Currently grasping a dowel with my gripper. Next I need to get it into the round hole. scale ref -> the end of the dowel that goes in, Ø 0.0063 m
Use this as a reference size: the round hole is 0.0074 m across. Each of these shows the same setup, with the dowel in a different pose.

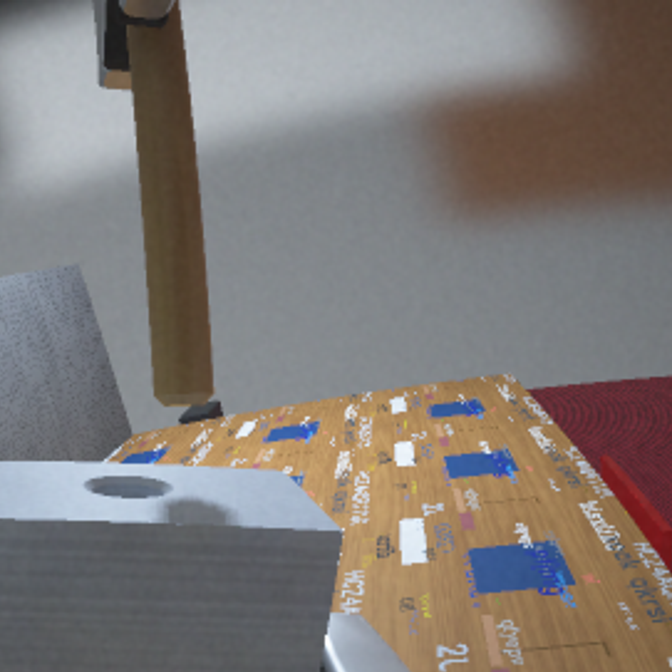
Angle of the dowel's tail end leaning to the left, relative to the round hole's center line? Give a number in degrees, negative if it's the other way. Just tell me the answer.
6

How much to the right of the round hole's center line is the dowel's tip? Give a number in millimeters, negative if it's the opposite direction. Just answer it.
5.2

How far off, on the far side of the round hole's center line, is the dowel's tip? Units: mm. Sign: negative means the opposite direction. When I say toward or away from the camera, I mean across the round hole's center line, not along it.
6.7
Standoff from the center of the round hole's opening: 7.3 mm

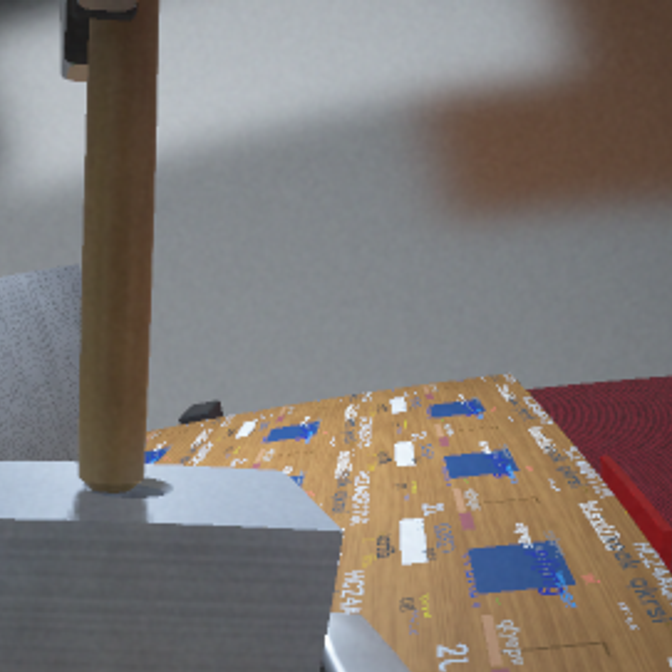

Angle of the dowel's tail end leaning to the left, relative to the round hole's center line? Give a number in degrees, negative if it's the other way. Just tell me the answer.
0

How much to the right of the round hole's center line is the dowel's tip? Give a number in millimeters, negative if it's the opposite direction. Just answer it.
-1.7

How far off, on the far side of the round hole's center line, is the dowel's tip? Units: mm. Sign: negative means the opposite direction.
-1.3
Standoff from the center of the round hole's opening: 0.2 mm
